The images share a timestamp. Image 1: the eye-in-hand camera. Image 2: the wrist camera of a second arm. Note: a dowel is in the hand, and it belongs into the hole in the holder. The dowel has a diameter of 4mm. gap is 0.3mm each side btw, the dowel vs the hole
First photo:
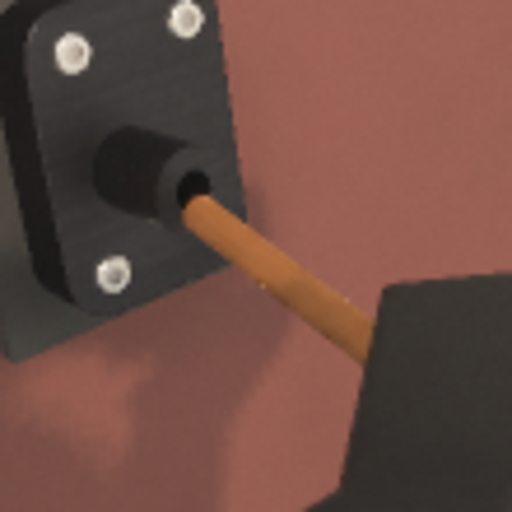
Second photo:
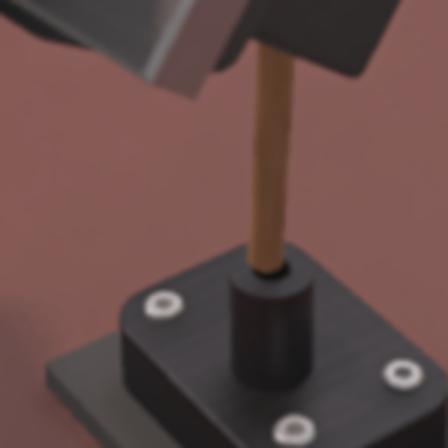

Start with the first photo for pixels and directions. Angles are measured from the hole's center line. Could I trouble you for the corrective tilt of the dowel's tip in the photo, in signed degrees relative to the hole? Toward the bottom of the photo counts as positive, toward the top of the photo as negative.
+11.6°
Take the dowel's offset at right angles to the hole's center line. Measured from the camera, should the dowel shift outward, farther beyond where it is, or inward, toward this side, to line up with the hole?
Outward
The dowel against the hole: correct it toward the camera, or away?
away
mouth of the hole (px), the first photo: (193, 190)
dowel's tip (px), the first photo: (199, 213)
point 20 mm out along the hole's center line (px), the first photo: (310, 231)
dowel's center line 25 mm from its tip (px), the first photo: (340, 322)
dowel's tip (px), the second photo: (265, 257)
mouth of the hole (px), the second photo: (271, 269)
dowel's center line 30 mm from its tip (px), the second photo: (275, 64)
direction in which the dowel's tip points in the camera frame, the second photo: [-0.04, 0.83, 0.55]
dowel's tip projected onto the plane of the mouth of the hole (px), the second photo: (265, 280)
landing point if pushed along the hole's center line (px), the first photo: (182, 206)
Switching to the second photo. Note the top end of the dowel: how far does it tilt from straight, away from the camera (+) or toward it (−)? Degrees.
-11.5°
